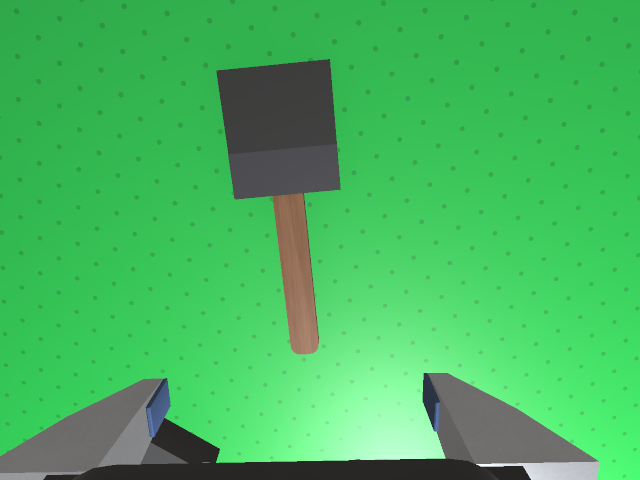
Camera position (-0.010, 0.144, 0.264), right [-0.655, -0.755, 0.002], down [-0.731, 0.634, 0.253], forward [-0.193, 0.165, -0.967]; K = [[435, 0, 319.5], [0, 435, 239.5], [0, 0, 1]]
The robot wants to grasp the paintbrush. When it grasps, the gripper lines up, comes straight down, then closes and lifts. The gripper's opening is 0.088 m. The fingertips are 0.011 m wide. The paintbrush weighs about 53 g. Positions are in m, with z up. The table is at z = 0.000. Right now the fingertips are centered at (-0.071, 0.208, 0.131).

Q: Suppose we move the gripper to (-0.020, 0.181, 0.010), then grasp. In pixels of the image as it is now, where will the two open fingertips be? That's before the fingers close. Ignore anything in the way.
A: (207, 183) and (358, 180)

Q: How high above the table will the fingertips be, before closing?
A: 0.010 m

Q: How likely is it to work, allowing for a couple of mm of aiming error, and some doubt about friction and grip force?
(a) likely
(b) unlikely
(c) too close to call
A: a

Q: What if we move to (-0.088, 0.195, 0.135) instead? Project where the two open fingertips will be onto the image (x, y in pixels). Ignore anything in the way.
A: (227, 408) and (486, 403)
